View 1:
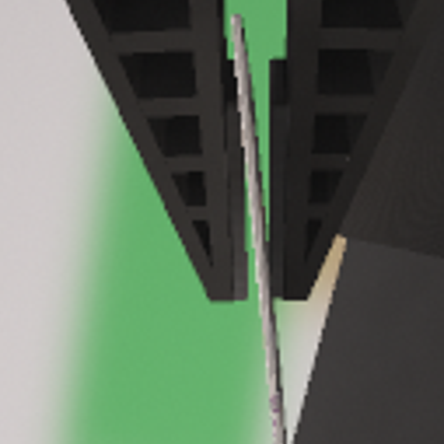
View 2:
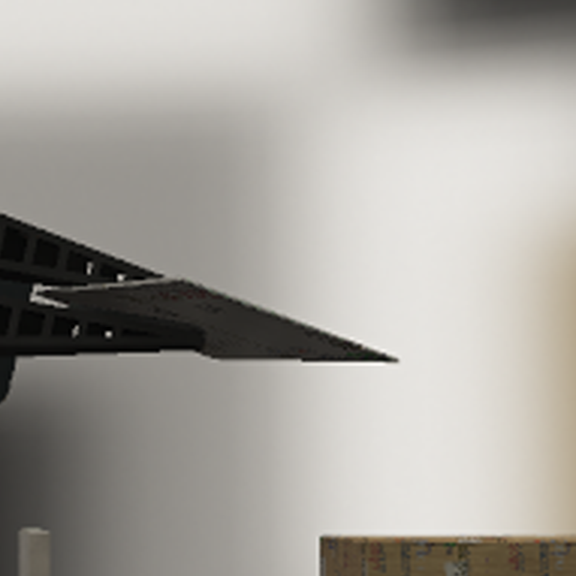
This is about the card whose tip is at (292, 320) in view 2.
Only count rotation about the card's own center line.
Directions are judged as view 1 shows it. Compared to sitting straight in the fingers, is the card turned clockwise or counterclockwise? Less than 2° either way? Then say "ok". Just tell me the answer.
counterclockwise
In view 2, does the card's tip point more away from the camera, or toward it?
toward
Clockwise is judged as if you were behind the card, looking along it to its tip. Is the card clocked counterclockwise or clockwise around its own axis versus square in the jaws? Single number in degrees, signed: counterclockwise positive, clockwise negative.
5
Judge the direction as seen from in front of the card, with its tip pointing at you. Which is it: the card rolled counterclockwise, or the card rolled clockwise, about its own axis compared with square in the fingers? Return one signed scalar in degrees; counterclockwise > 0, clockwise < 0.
-5
